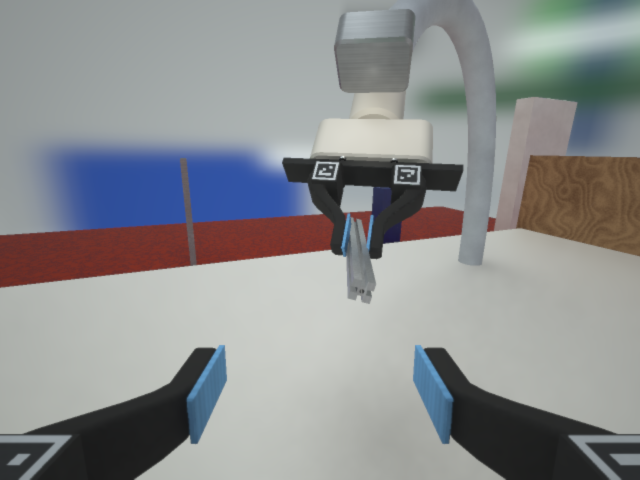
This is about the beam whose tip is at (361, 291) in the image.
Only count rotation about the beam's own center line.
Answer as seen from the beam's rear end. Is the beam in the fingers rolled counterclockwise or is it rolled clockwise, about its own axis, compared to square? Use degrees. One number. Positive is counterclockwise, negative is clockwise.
12
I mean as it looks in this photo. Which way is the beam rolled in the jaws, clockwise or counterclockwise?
Clockwise
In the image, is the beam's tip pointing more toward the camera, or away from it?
Toward
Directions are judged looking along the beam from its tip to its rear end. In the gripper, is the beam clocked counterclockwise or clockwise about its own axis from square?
Clockwise
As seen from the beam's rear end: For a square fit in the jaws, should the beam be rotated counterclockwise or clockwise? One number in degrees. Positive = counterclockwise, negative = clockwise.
-12
